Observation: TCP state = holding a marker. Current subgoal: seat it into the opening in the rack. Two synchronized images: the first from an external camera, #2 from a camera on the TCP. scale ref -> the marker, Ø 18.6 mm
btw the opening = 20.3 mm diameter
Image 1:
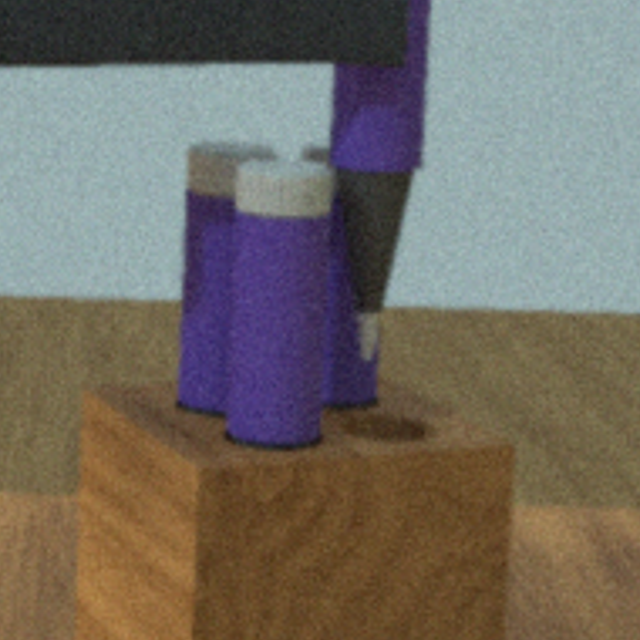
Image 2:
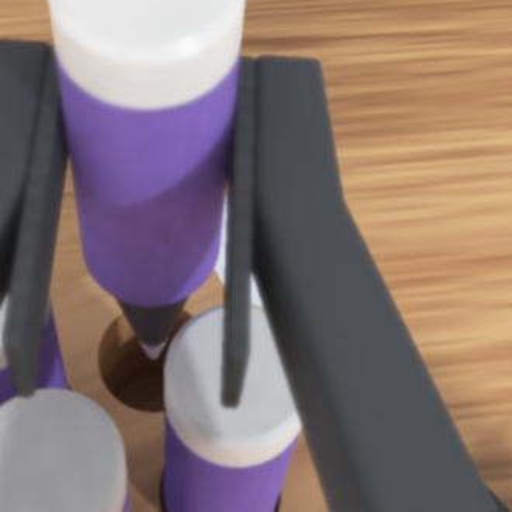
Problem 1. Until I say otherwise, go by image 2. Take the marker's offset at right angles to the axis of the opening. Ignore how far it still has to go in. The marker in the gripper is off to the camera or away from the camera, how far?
To the camera, 5.2 mm.
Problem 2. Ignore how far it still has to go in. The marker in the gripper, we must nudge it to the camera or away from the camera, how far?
Away from the camera, 5.2 mm.
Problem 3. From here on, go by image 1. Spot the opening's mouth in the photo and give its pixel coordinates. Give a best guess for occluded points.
[388, 428]
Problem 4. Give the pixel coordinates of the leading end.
[366, 359]
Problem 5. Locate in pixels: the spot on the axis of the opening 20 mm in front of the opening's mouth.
[393, 332]
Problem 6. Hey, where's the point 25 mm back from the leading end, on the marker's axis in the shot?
[372, 237]
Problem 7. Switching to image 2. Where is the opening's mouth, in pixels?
[154, 355]
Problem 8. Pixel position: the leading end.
[153, 353]
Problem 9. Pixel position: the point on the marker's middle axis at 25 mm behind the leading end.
[152, 288]
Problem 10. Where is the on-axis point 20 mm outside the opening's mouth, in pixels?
[154, 309]
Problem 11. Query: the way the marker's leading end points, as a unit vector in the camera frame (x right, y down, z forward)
[-0.05, 0.61, 0.79]
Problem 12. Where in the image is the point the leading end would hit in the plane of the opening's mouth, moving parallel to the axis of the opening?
[153, 384]
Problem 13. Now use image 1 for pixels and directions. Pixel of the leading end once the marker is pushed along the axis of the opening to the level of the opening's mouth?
[362, 427]
